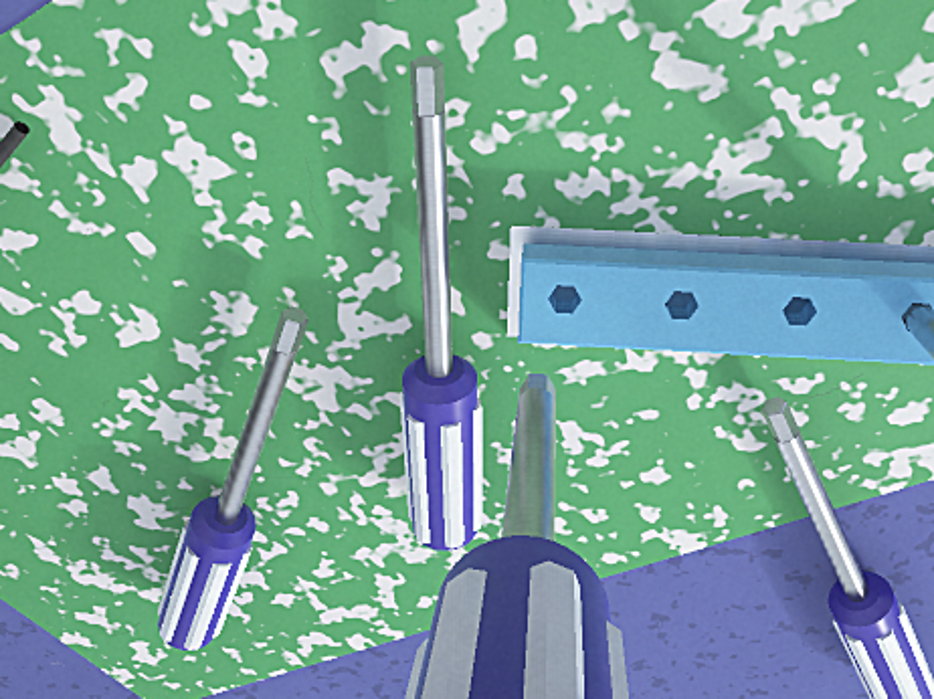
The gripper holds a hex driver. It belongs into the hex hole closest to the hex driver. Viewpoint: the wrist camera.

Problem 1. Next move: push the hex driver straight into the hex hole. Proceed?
Not yet. Tilt the hex driver's rear end 7.4° away from the camera, pivoting on its tip. Roll it 2.1° clockwise, as seen from its rear end. Move the hex driver 4.6 mm right and 2.0 mm towards the camera. Then slide it straight in.
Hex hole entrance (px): [564, 299]
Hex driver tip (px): [537, 388]
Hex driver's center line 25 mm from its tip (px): [534, 435]
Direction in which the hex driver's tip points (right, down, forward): [0.05, -0.22, 0.97]
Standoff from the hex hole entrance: 42.5 mm
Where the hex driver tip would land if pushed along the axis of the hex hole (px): [543, 307]
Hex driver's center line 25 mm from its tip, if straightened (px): [533, 454]
